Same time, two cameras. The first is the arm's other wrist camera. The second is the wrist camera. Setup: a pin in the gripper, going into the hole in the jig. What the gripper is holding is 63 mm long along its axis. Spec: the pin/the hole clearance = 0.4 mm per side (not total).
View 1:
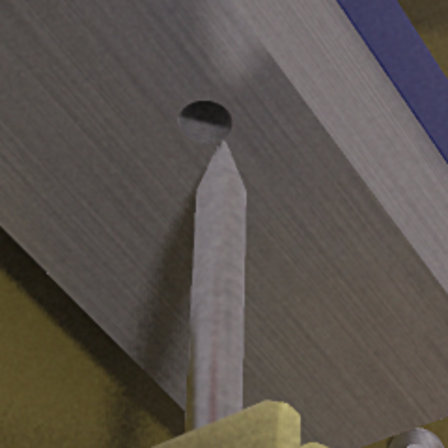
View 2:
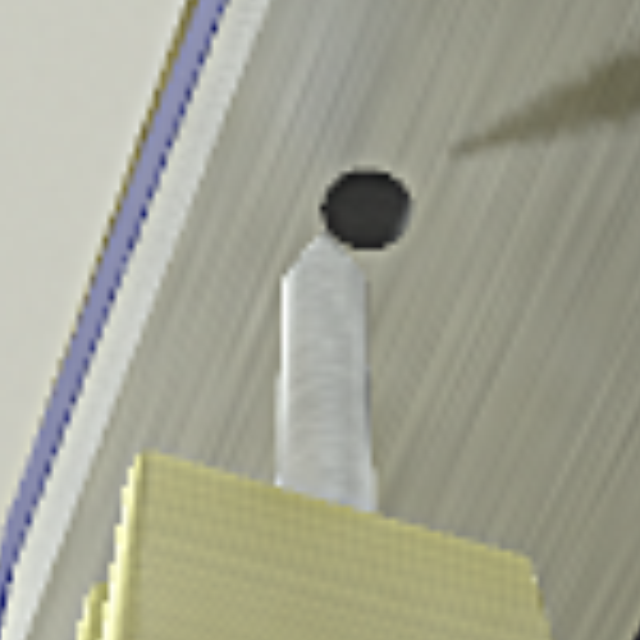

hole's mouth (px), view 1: (205, 122)
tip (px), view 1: (223, 143)
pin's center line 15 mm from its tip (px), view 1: (218, 268)
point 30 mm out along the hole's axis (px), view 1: (179, 366)
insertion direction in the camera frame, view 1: [0.06, -0.72, 0.69]
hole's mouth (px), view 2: (367, 210)
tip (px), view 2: (325, 237)
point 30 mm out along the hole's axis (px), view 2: (359, 522)
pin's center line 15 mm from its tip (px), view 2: (324, 369)
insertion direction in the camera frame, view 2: [0.00, -0.46, 0.89]
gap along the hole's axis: 5 mm
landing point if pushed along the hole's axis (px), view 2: (327, 197)
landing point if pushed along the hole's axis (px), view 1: (225, 111)
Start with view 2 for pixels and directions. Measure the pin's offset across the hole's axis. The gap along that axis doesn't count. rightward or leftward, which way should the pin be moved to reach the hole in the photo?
rightward
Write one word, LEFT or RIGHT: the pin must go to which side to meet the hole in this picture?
RIGHT
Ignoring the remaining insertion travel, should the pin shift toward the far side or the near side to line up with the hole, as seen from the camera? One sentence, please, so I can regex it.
It should shift toward the far side.
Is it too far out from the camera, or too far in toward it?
Too far in toward the camera, 1 mm.
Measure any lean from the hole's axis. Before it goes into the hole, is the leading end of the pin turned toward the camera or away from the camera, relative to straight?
away
